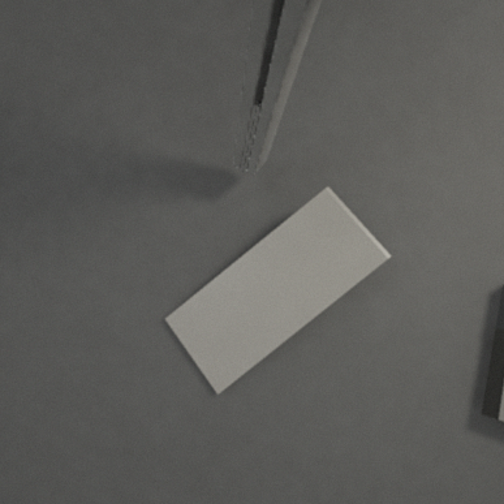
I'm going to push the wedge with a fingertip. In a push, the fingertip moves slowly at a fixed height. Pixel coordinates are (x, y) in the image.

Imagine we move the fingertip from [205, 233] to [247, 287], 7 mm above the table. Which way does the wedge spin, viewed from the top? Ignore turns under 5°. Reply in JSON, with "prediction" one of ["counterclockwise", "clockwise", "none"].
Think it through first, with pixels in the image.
In the image, it goes mostly down.
The center of mass is at [294, 274].
The push's line passes left of the center of mass.
Pushing down, left of the center of mass, turns it counterclockwise.
Answer: {"prediction": "counterclockwise"}
